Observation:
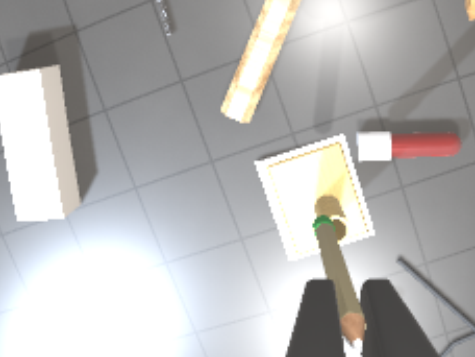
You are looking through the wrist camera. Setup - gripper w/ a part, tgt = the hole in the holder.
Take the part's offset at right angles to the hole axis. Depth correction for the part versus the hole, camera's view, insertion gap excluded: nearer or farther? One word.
farther

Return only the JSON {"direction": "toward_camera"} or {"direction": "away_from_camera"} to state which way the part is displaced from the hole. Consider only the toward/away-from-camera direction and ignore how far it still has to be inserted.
{"direction": "toward_camera"}

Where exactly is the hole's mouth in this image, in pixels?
[335, 230]

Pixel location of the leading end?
[322, 224]

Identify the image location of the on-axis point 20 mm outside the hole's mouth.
[341, 246]

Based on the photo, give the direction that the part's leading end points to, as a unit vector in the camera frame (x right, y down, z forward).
[0.00, -0.20, 0.98]

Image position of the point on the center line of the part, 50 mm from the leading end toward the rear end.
[336, 271]

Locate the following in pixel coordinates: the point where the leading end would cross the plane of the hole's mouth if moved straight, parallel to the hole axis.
[321, 218]

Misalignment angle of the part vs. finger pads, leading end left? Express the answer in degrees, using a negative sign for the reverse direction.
0.0
